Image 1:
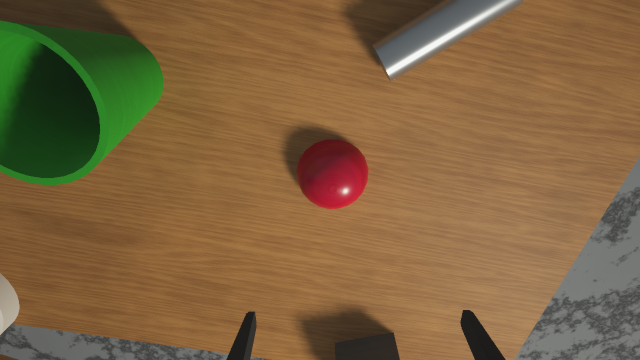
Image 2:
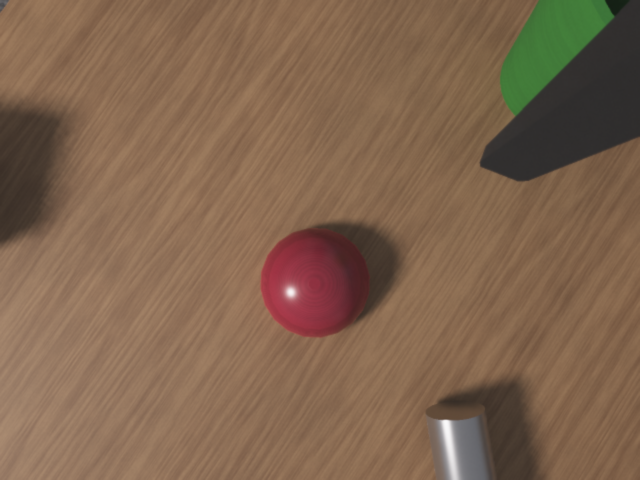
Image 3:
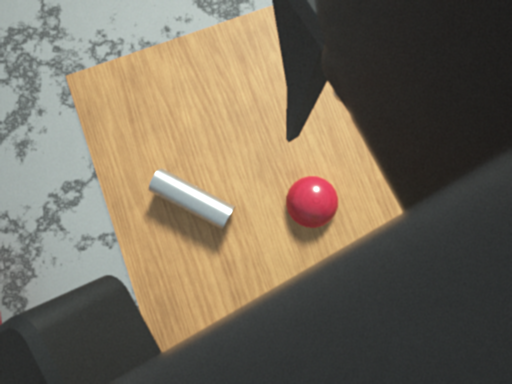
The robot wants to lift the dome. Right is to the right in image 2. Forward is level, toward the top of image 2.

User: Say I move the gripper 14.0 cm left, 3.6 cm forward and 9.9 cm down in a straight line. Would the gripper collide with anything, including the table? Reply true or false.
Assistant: false
